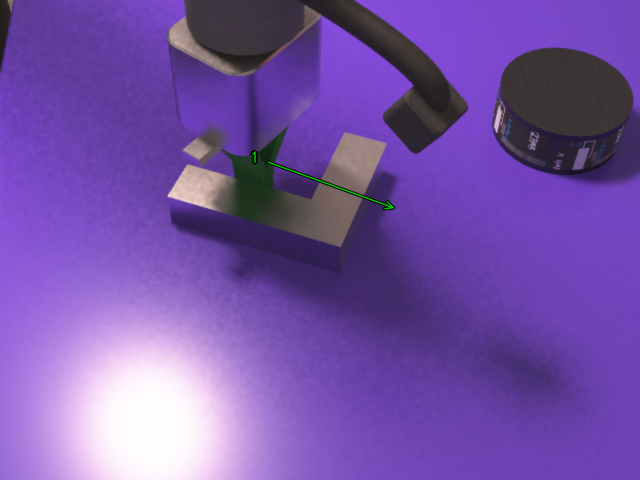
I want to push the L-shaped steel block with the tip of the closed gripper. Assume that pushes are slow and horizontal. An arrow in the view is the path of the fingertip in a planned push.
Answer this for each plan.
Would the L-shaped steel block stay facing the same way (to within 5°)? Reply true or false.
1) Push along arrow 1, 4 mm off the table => false
